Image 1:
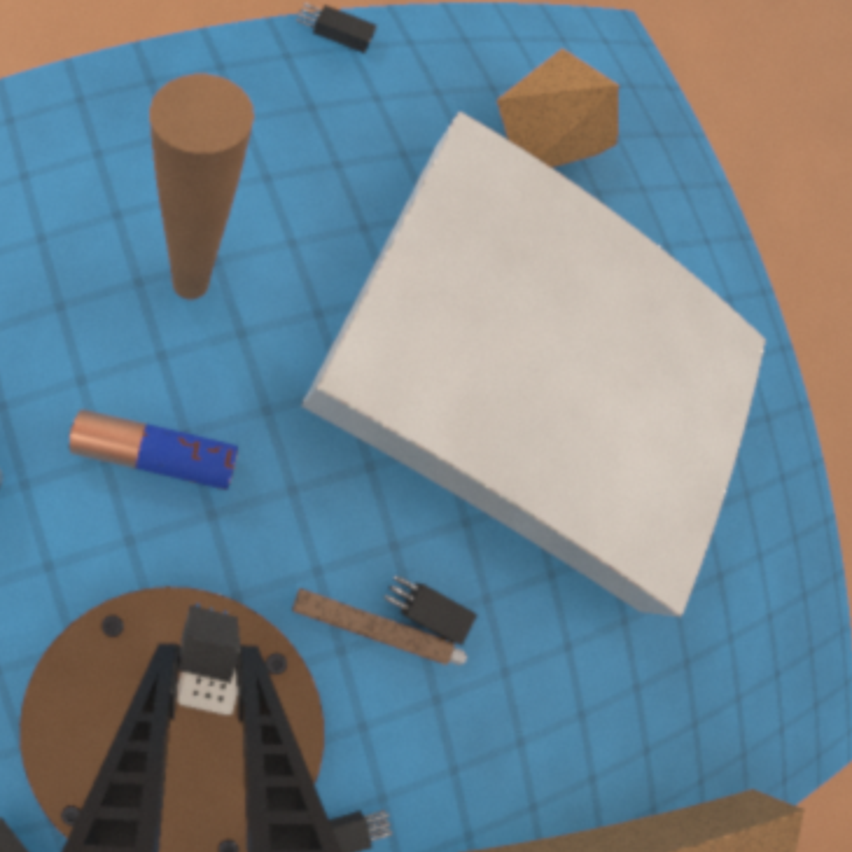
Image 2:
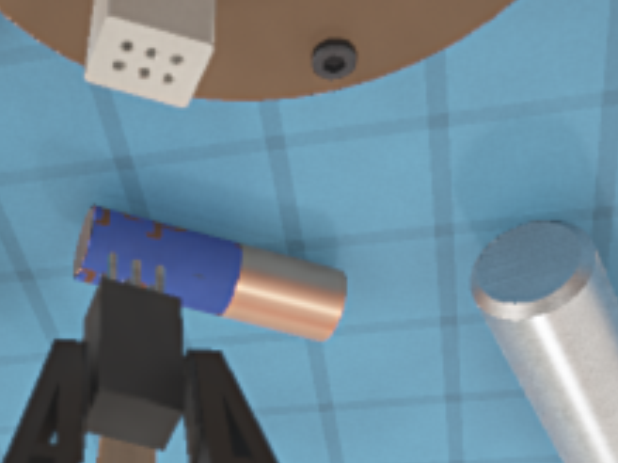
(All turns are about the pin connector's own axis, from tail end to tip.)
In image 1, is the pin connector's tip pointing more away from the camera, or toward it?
Away
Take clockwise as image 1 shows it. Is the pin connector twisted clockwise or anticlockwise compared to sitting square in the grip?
Clockwise
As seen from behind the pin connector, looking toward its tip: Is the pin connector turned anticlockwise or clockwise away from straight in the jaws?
Clockwise
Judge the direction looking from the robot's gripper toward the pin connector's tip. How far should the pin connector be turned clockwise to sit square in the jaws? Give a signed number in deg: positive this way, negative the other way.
-13
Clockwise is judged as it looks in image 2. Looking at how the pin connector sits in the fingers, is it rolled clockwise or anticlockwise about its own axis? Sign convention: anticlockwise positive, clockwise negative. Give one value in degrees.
-13
